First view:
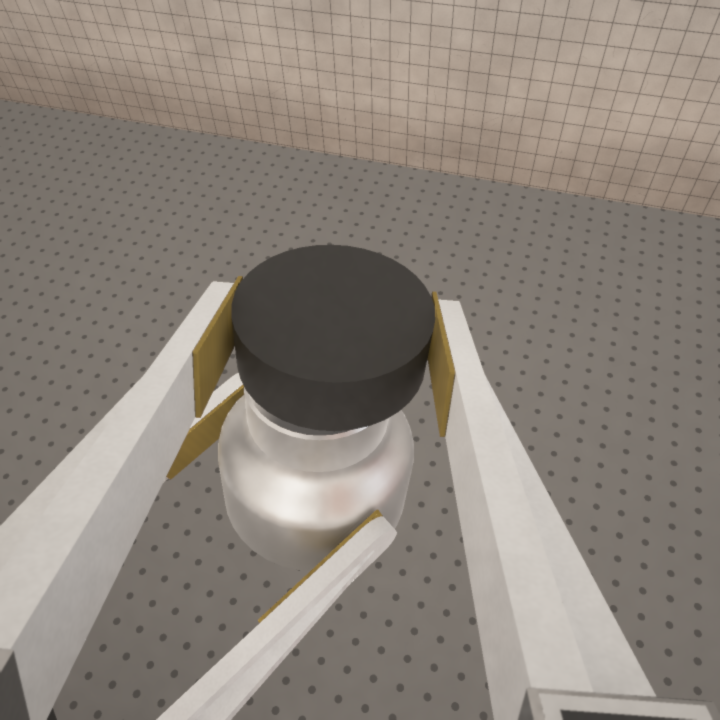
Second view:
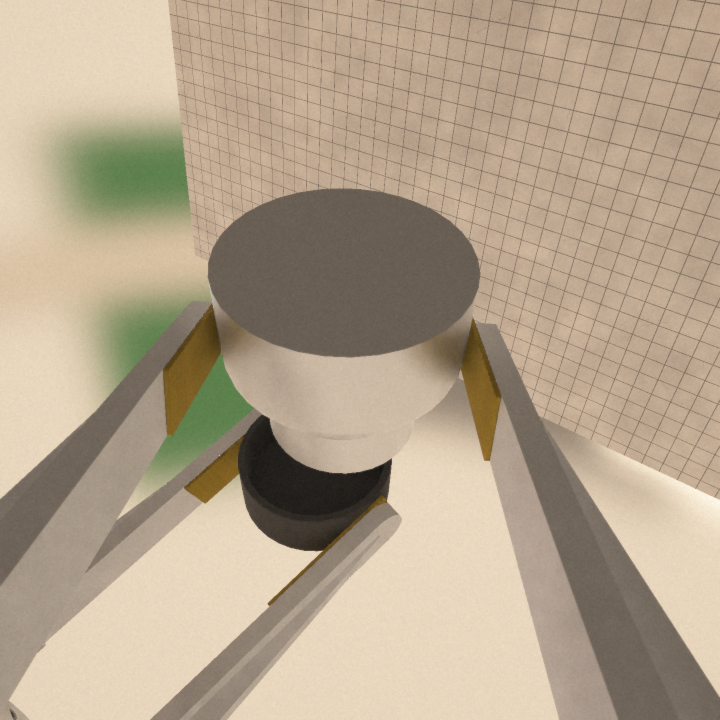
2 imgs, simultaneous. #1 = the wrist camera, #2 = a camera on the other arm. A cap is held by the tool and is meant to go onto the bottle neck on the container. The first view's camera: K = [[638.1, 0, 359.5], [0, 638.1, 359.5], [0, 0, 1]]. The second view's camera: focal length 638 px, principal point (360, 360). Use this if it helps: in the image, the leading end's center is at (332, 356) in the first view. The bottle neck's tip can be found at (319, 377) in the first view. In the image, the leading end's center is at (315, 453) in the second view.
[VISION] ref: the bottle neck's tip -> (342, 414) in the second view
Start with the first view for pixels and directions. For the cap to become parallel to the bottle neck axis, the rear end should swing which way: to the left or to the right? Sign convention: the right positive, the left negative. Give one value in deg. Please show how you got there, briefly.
Leading end at (332, 356)
10 mm back along its center line: (333, 326)
If it were straight, that would be at (333, 326)
The difference has a component of 0.2 px to the left
At about 4.35 px/mm, that's 0.2 / 4.35 = 0.0 mm
Its rear end leans asin(0.0 / 10) = 0° that way
=> 0
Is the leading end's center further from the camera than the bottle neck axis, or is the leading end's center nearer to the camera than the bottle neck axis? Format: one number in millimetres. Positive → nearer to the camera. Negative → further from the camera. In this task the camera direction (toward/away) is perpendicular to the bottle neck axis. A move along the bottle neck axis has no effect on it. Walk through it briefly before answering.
The first view: leading end at (332, 356), bottle neck at (319, 377)
The second view: leading end at (315, 453), bottle neck at (342, 414)
Let g be the gap along the axis, d the offset away from the first view's camera, and s the offset to the right in the first view
s ≈ 3.0 mm
In the first view it looks 5.2 mm out along the axis: 0.67 g + 0.75 d - 0.01 s = 5.2
In the second view it looks 11.6 mm out along the axis: 0.63 g - 0.45 d - 0.63 s = 11.6
Solving: g = 16.1 mm, d = -7.4 mm
=> 7.4
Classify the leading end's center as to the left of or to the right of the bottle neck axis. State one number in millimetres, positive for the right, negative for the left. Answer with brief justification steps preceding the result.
Leading end at (332, 356), bottle neck at (319, 377)
Gap along the axis ≈ 16.1 mm
Pushed straight on, it lands at (329, 399)
Its miss has a component of 11.5 px to the right
Scale that way ≈ 3.8 px/mm
Offset = 11.5 / 3.8 = 3.0 mm
=> 3.0
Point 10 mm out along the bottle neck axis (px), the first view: (320, 351)
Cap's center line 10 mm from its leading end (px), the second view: (316, 472)
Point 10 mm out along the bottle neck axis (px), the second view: (342, 436)
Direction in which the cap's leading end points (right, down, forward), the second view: [0.03, -0.70, -0.72]
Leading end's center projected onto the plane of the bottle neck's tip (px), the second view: (314, 419)
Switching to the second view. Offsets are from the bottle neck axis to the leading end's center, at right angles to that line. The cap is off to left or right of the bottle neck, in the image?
Left
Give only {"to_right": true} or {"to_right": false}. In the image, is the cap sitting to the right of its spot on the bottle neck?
{"to_right": false}
